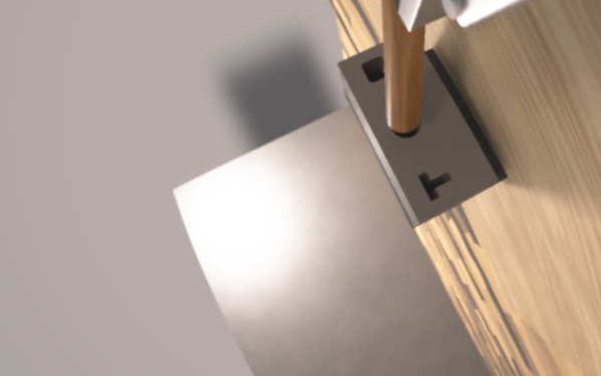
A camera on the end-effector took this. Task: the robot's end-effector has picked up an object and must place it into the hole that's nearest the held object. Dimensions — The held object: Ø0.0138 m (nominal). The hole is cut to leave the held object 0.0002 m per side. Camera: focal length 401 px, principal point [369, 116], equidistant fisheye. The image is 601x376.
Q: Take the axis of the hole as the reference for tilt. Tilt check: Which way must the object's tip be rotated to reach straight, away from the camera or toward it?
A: The tip must be rotated 17° away from the camera.
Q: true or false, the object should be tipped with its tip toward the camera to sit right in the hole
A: false
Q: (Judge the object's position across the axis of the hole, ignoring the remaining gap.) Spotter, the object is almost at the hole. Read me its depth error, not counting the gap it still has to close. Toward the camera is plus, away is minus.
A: +2.9 mm
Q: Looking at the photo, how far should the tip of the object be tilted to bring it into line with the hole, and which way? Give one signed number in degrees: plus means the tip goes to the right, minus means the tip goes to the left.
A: -3°
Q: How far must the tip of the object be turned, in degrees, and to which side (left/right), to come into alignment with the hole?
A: 3 degrees, left
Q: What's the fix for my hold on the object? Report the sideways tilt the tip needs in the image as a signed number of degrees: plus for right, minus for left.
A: -3°
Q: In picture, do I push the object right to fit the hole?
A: Yes
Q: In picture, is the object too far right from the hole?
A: No
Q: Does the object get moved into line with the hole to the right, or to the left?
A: right
